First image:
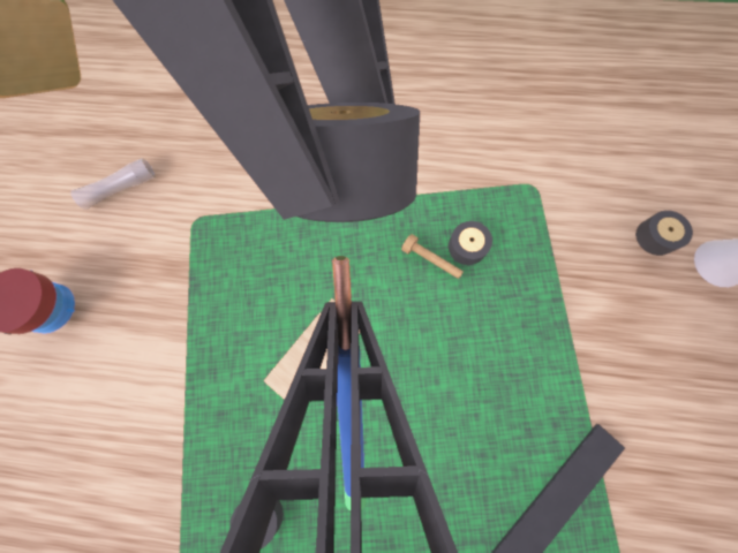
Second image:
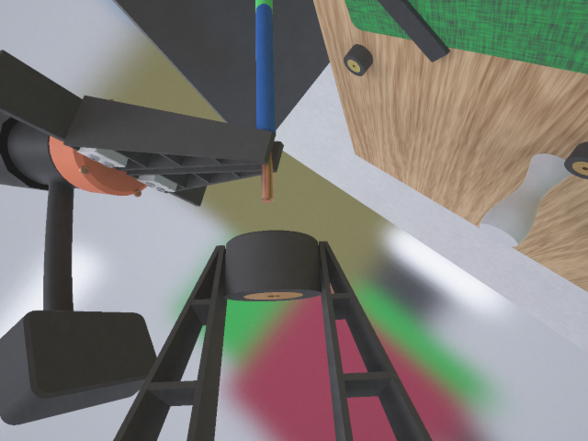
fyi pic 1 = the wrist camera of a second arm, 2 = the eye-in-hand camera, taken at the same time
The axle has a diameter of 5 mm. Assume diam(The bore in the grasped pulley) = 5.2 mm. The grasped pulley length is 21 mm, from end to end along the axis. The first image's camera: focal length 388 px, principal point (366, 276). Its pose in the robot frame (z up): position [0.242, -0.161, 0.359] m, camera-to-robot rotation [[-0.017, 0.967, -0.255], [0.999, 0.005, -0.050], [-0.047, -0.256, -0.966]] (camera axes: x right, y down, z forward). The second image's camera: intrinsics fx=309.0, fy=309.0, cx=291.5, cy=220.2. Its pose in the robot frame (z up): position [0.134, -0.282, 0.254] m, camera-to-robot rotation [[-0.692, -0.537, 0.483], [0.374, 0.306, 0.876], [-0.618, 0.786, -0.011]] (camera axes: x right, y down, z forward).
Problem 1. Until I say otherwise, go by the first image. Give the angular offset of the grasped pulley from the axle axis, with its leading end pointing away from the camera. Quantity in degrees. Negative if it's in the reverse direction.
0

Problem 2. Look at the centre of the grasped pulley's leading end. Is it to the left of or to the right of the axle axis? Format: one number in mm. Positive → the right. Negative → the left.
2.5

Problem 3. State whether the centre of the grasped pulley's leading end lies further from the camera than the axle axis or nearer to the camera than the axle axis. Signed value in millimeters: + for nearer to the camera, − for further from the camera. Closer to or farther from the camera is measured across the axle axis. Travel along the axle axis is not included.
-0.5
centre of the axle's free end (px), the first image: (340, 258)
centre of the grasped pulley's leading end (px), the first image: (346, 196)
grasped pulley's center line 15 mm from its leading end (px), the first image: (343, 137)
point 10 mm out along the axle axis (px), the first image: (338, 225)
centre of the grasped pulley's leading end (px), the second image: (272, 244)
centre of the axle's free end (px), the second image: (267, 201)
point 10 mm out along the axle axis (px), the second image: (267, 224)
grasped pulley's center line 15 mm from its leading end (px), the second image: (273, 280)
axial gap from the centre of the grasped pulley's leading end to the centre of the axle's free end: 18.1 mm
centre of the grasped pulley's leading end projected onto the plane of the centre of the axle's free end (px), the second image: (271, 203)
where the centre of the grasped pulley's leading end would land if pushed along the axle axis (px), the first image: (349, 256)
